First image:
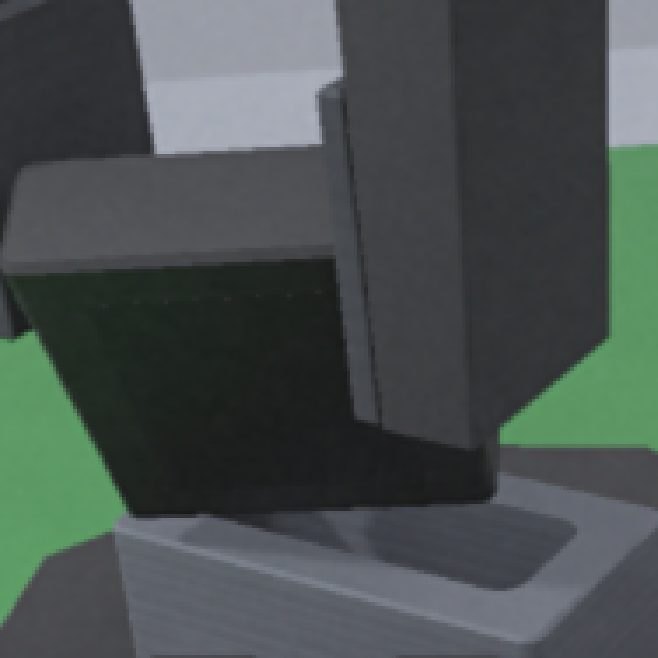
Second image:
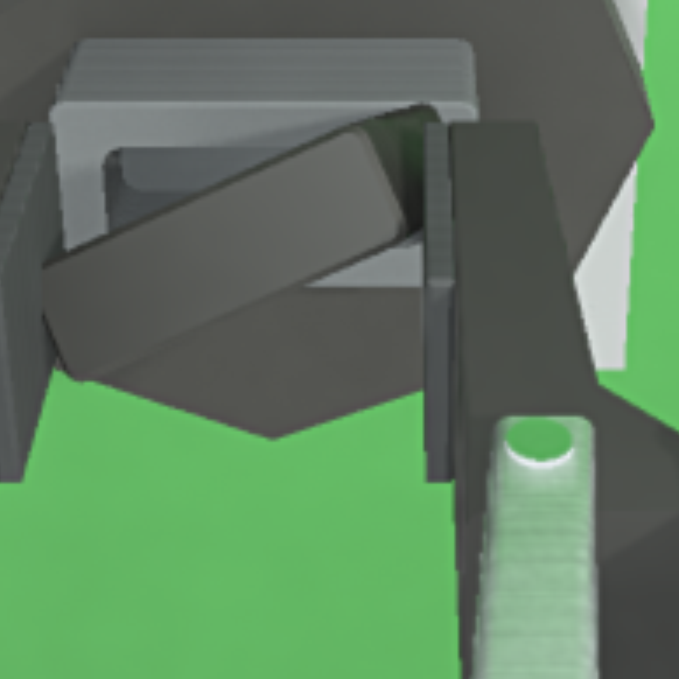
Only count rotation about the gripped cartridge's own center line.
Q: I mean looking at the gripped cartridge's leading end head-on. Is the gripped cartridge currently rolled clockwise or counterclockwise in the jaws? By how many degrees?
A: clockwise, 24 degrees
